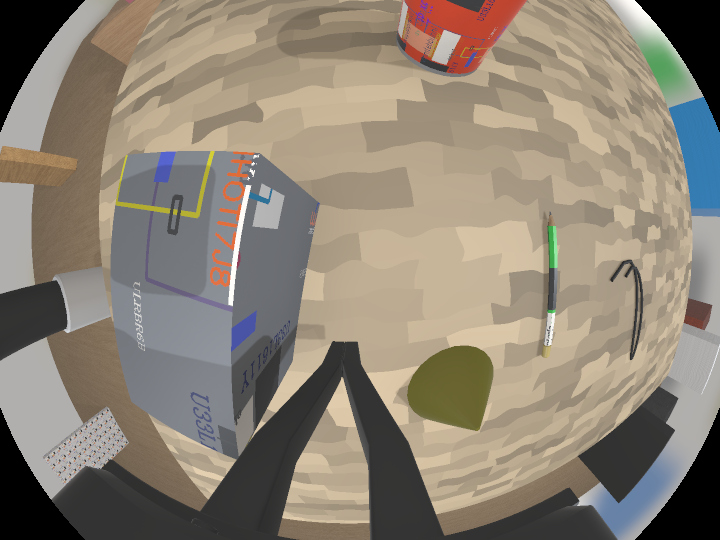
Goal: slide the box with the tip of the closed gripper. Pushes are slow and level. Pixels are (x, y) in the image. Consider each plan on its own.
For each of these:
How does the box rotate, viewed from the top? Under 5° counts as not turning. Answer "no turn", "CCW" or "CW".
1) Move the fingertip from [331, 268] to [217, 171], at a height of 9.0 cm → CCW
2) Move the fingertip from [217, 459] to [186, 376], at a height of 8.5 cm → no turn
